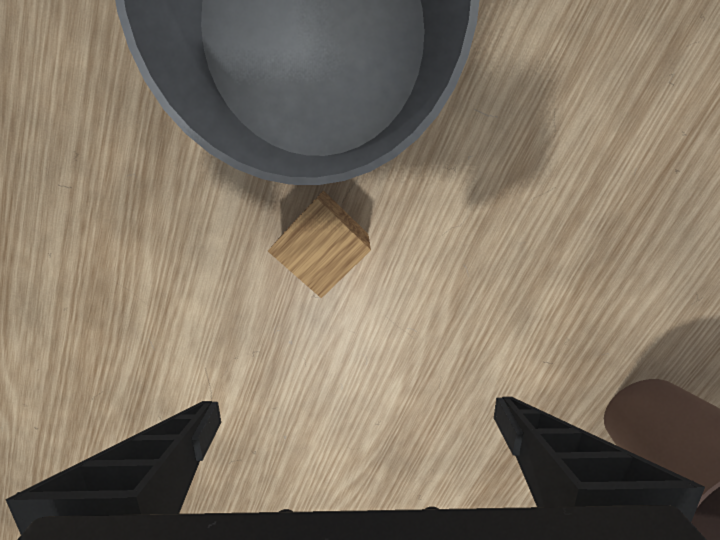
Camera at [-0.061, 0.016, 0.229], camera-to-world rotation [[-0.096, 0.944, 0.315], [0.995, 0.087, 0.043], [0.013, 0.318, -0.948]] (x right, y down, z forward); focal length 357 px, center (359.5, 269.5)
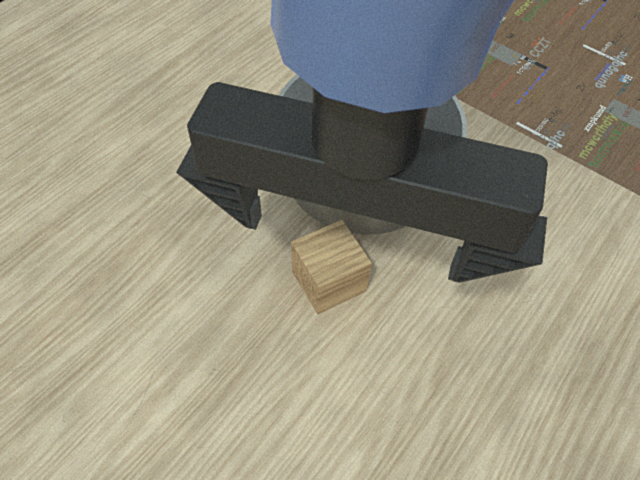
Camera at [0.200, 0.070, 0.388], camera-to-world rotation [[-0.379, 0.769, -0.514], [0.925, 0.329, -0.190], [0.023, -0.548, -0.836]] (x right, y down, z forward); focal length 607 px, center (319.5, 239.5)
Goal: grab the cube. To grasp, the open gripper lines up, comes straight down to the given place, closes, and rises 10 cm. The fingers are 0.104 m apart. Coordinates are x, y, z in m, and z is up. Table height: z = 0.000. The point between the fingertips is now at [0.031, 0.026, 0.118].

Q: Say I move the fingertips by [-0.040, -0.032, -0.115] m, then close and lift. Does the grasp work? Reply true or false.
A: true

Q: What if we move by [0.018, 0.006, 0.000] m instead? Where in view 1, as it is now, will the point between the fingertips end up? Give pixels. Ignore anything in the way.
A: [368, 448]

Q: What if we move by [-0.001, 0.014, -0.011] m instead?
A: [391, 390]
